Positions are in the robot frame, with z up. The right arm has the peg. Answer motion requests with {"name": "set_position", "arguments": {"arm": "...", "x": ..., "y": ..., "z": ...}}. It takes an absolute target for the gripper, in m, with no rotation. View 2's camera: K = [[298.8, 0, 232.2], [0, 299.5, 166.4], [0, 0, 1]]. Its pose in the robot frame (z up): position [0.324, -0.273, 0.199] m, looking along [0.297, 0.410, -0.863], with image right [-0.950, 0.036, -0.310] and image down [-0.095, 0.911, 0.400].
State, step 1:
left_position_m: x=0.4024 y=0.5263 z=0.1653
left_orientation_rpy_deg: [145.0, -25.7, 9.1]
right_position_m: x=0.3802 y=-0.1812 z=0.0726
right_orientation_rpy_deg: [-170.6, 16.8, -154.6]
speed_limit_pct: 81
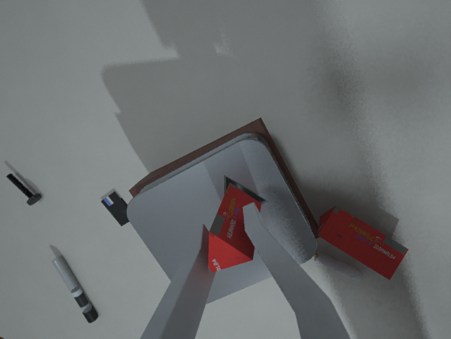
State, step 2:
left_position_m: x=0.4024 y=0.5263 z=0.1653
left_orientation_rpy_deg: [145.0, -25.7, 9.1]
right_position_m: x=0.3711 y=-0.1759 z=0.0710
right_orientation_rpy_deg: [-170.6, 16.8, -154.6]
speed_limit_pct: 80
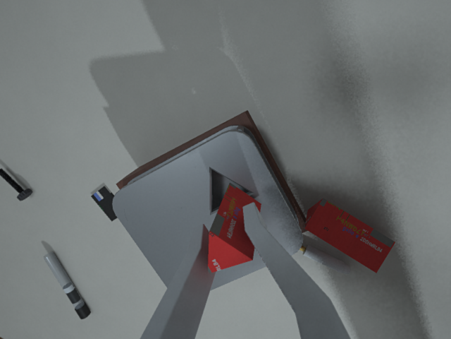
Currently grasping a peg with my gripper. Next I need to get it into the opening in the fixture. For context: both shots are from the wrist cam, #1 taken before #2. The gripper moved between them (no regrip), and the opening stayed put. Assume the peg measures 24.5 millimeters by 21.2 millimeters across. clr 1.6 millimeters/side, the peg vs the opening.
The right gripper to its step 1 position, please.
{"name": "set_position", "arguments": {"arm": "right", "x": 0.3802, "y": -0.1812, "z": 0.0726}}
